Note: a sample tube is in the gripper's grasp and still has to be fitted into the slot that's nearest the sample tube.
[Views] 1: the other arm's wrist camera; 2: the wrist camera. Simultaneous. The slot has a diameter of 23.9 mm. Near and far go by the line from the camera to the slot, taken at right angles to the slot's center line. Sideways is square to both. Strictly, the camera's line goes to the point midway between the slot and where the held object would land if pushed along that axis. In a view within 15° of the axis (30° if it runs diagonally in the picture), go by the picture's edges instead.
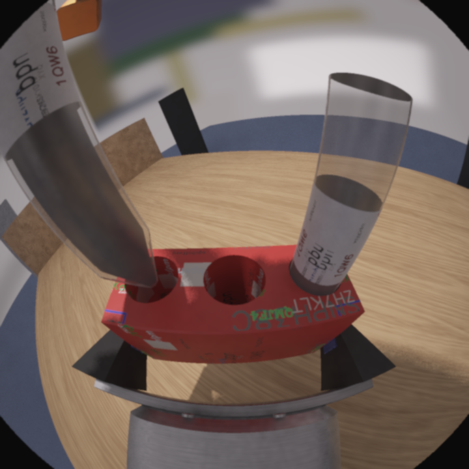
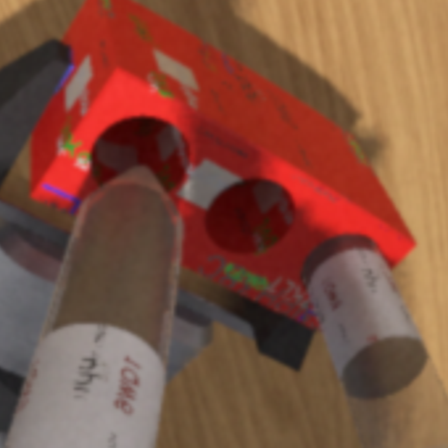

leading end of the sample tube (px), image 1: (151, 281)
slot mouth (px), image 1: (150, 277)
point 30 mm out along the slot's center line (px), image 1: (122, 216)
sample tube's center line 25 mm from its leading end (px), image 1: (112, 238)
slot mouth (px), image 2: (139, 159)
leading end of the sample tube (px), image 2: (140, 176)
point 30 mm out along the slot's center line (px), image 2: (156, 240)
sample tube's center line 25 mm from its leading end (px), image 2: (127, 240)
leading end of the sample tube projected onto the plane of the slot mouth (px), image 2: (139, 172)
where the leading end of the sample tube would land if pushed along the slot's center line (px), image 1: (153, 283)
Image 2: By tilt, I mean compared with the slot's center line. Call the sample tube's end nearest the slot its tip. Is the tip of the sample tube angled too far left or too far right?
Too far right
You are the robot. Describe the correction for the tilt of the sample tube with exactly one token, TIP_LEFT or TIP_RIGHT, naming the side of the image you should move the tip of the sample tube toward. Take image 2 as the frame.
TIP_LEFT
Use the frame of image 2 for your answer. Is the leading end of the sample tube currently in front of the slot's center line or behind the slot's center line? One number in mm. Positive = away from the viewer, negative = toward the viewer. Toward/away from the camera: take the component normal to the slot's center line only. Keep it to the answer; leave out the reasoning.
+3.5
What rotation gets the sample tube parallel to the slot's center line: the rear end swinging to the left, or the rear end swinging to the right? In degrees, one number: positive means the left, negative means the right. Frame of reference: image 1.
-12.6
